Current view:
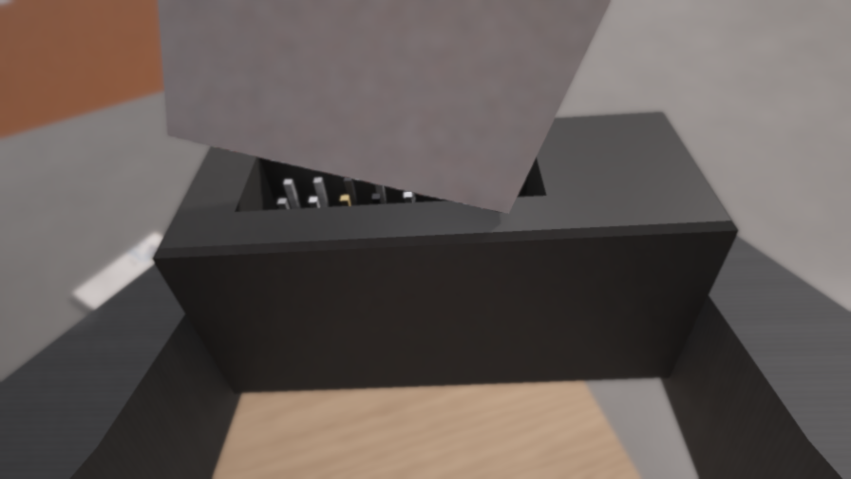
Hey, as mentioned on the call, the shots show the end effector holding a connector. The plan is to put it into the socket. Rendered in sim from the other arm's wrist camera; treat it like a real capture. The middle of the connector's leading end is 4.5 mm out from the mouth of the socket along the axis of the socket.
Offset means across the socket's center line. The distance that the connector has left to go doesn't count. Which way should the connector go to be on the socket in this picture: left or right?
right
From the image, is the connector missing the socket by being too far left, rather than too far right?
Yes
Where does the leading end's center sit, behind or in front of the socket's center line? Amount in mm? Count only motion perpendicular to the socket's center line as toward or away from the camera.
In front, 2 mm
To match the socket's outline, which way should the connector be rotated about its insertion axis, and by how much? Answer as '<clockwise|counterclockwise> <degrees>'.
counterclockwise 2
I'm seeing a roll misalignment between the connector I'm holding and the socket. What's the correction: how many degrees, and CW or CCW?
2° CCW
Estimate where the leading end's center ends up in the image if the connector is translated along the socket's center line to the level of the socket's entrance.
[360, 192]
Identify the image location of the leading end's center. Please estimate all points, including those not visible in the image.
[352, 150]
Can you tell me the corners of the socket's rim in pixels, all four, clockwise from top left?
[257, 153], [531, 137], [546, 195], [234, 212]
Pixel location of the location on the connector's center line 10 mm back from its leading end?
[376, 36]
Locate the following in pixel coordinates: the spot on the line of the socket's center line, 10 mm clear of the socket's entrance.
[377, 73]
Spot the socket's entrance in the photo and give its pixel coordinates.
[390, 172]
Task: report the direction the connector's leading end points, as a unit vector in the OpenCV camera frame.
[-0.26, 0.72, 0.65]
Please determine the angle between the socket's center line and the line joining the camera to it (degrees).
54°
